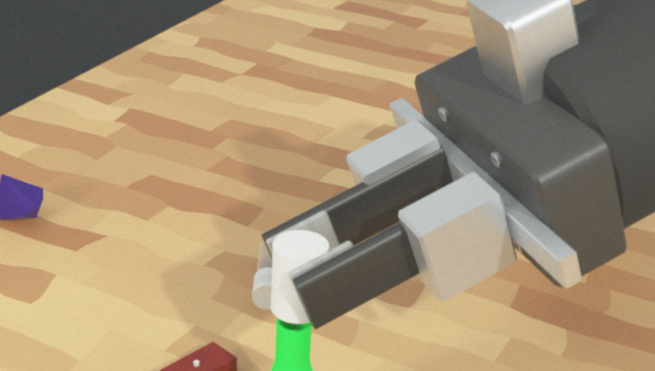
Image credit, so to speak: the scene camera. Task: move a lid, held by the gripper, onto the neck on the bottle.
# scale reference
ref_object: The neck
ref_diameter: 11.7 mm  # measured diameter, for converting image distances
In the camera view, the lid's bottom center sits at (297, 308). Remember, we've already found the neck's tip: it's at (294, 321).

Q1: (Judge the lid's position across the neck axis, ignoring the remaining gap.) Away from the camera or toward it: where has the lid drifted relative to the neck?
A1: Toward it

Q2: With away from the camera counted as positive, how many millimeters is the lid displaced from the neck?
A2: -2 mm

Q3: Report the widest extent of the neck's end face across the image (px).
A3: 36

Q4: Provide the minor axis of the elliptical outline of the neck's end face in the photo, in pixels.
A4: 21

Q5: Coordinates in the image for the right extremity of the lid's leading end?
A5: (324, 309)

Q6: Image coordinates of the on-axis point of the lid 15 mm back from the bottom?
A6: (299, 268)

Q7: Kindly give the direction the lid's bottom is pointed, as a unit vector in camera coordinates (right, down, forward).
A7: [-0.06, 0.87, 0.48]

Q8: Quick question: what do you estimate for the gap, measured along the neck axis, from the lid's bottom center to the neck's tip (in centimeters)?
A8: 0.7

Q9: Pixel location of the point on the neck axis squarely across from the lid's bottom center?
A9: (294, 304)

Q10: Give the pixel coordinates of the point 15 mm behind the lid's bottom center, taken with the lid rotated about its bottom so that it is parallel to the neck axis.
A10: (299, 269)

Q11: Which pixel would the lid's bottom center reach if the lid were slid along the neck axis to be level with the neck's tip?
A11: (297, 325)
